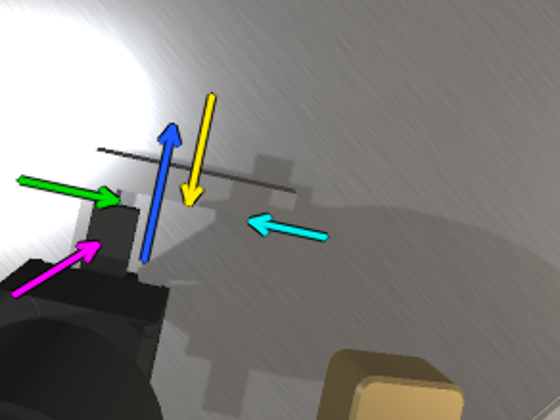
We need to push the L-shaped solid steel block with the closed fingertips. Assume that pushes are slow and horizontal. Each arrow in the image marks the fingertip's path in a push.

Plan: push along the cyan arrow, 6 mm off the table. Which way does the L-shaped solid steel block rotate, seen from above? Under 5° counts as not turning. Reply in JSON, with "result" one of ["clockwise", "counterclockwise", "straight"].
{"result": "straight"}
